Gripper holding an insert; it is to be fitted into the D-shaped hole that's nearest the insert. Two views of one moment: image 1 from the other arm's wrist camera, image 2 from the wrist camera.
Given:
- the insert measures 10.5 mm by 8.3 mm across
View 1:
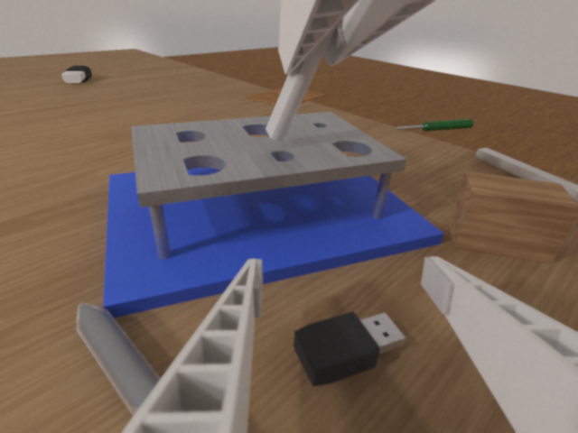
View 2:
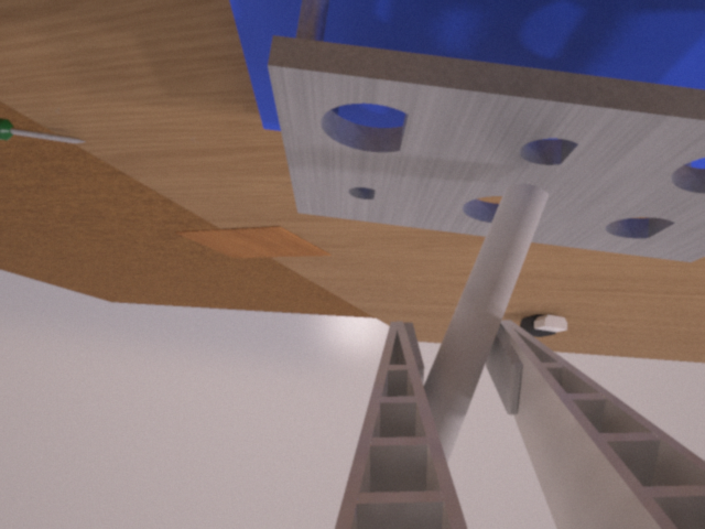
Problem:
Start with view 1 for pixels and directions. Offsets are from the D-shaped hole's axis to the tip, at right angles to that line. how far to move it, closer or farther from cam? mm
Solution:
closer, 11.3 mm
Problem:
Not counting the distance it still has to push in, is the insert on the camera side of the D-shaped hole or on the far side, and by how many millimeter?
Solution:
On the far side, 11.3 mm.
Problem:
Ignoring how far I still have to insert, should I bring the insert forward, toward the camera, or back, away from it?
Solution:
I should bring it forward.
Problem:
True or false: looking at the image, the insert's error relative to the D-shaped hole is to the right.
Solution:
False
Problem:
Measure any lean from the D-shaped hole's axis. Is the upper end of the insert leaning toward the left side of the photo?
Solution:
No
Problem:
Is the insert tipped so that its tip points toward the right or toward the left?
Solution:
Its tip points toward the left.
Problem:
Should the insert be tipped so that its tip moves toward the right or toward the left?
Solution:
Its tip should move toward the right.
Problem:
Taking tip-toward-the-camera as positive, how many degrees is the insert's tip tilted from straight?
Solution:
-4 degrees
